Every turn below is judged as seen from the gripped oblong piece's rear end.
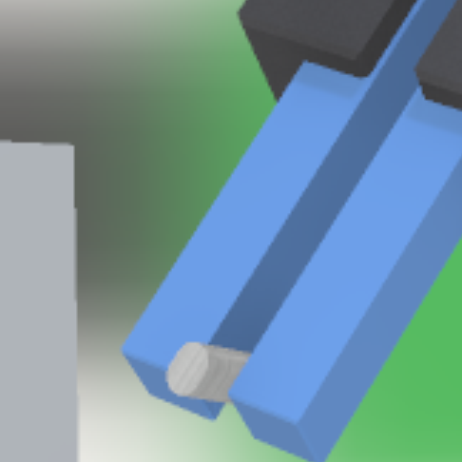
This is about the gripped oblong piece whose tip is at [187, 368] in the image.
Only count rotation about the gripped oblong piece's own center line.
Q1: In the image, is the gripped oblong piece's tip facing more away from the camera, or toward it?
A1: Toward
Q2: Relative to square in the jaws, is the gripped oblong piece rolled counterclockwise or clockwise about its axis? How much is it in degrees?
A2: 18° counterclockwise
